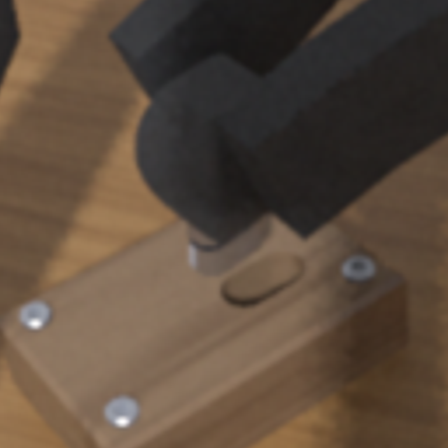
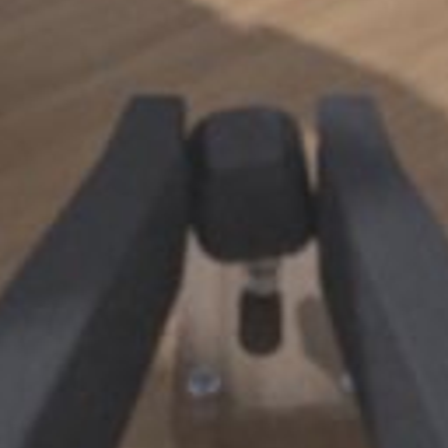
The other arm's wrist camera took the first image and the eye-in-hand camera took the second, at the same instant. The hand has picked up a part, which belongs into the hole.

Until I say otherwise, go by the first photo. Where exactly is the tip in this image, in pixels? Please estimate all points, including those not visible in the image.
x=228, y=251

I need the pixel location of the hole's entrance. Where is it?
x=263, y=278

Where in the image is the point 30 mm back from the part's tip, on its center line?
x=216, y=106

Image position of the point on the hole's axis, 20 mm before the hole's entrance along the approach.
x=251, y=186

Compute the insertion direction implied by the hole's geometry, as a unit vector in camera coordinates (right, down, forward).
[0.01, 0.86, 0.51]

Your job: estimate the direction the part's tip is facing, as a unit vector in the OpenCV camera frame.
[-0.03, 0.83, 0.55]

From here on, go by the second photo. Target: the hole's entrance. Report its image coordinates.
x=260, y=318

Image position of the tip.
x=262, y=262

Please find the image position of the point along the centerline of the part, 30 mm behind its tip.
x=245, y=152

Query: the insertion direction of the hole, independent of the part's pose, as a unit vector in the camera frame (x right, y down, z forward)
[0.00, 0.64, 0.77]

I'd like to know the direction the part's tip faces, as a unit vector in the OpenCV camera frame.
[0.07, 0.64, 0.77]

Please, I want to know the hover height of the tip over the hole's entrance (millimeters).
9 mm

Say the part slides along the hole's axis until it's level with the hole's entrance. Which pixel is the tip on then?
x=262, y=290

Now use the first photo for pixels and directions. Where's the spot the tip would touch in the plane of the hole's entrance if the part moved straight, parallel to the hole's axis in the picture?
x=234, y=293

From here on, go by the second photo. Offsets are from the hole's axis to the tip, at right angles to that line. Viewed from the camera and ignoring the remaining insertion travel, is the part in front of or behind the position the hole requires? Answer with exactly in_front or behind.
behind

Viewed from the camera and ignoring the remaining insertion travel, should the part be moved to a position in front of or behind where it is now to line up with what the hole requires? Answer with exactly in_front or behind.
in_front

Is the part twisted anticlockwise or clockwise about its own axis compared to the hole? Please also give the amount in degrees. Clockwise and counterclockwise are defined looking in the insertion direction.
anticlockwise, 6.6°

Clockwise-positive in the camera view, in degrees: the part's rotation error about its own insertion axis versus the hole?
-6.6°

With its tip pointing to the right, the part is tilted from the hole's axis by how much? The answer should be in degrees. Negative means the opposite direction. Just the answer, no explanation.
4.1

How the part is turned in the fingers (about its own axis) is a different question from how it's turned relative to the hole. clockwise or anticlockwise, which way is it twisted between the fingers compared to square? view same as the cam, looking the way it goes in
anticlockwise

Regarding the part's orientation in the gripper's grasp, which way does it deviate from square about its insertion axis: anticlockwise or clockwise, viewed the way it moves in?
Anticlockwise

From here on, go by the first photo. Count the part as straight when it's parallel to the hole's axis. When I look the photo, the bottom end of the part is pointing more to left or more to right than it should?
left
